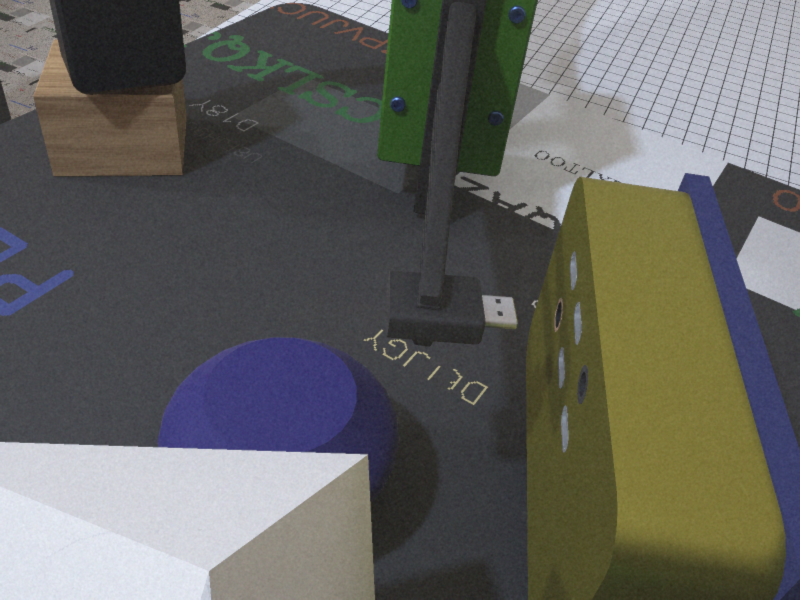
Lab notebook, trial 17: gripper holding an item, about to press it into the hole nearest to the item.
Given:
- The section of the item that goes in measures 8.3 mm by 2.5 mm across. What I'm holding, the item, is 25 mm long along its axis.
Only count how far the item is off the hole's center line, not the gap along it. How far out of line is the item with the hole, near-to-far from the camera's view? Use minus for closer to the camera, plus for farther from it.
+1.5 mm

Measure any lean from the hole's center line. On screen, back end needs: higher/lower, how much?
Higher, 4°

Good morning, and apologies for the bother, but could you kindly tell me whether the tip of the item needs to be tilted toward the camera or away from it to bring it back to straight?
Toward

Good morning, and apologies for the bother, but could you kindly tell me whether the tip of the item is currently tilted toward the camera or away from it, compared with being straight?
Away
